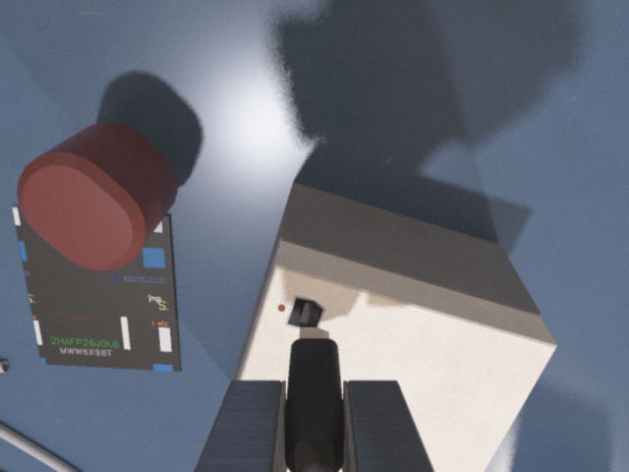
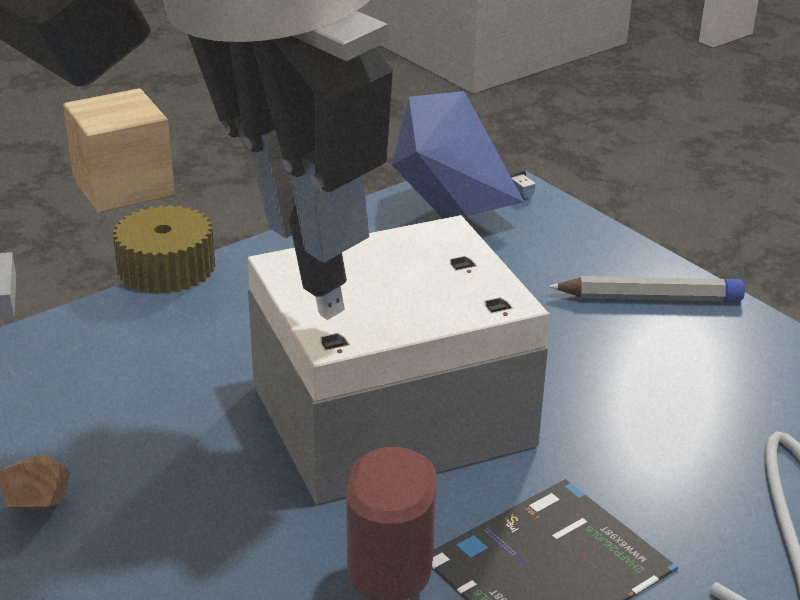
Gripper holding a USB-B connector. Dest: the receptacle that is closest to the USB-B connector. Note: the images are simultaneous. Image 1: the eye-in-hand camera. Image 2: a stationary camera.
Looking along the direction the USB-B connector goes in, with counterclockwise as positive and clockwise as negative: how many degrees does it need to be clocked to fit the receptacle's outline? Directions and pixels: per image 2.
-17°

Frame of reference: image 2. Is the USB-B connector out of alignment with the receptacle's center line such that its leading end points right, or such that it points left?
Right

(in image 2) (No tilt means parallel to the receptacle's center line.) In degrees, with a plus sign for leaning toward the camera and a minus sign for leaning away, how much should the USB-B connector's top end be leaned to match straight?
-3°

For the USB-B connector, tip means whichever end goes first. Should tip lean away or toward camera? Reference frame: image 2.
toward

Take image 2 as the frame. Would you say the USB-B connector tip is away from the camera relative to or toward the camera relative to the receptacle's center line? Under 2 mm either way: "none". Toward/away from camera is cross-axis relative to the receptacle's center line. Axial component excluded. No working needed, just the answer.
Away

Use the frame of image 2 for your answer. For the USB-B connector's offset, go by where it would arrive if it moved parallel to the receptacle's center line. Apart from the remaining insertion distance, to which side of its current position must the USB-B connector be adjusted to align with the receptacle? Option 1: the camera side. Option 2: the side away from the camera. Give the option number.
1
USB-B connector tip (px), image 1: (314, 341)
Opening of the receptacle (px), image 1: (306, 314)
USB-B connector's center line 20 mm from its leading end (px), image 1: (314, 383)
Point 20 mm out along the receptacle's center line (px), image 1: (301, 359)
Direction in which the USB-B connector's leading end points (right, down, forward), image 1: [0.00, -0.28, 0.96]
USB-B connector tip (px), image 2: (330, 311)
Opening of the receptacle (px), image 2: (333, 341)
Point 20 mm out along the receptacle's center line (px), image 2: (332, 295)
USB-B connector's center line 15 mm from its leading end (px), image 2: (323, 277)
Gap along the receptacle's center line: 11.2 mm
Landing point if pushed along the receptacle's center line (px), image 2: (330, 337)
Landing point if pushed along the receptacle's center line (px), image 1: (316, 317)

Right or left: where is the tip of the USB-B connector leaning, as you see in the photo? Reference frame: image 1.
left

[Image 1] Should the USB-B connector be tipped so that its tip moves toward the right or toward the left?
Its tip should move toward the right.
